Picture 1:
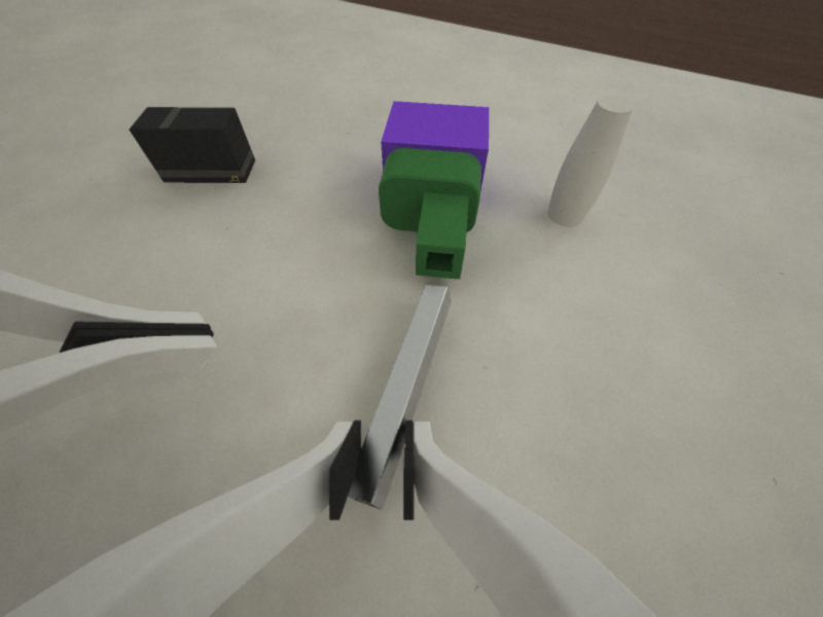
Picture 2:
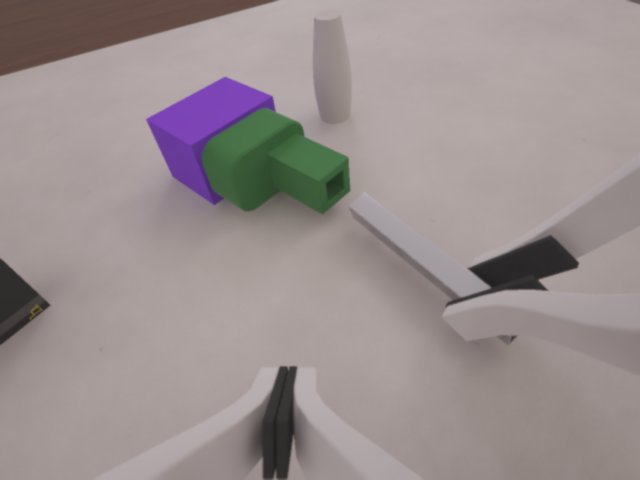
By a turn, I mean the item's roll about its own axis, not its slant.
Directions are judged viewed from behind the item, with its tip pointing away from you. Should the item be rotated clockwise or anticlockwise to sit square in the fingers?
Clockwise

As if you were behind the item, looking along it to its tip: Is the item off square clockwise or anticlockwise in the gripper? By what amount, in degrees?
Anticlockwise, 15°

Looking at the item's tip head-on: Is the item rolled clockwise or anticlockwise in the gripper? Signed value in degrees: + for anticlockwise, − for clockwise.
-15
